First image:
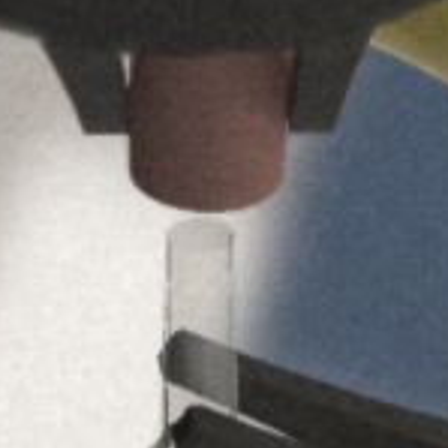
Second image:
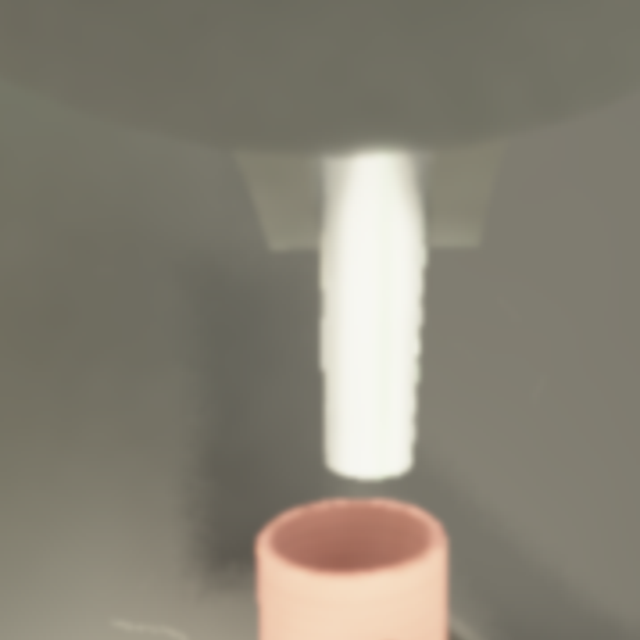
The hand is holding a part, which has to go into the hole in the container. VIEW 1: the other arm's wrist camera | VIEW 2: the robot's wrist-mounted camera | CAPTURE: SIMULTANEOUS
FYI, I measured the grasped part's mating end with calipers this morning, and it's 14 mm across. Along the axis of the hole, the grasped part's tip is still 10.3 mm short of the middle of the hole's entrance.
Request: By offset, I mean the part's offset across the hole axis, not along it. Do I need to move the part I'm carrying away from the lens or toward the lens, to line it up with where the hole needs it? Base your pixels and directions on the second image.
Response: I need to move it toward the lens.
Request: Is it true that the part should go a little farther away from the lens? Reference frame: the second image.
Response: No
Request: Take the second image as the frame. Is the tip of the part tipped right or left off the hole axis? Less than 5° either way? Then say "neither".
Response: neither
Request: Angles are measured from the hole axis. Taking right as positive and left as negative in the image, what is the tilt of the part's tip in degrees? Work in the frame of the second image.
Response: -2°
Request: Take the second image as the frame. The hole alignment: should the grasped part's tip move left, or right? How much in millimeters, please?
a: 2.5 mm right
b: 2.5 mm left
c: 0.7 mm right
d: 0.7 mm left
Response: b
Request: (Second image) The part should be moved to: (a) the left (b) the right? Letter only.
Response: a
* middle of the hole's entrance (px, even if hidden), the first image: [206, 172]
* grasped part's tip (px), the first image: [200, 234]
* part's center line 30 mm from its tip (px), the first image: [199, 380]
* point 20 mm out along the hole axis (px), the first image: [202, 273]
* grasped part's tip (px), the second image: [368, 460]
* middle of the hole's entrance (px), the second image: [351, 536]
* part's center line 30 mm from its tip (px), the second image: [373, 241]
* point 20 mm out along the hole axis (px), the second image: [348, 393]
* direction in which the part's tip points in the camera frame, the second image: [-0.03, 0.97, 0.23]
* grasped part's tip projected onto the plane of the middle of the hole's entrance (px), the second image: [370, 532]
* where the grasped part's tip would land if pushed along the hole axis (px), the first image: [202, 180]
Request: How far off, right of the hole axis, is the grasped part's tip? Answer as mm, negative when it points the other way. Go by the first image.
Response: -0.6
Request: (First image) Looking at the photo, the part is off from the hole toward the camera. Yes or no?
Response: Yes
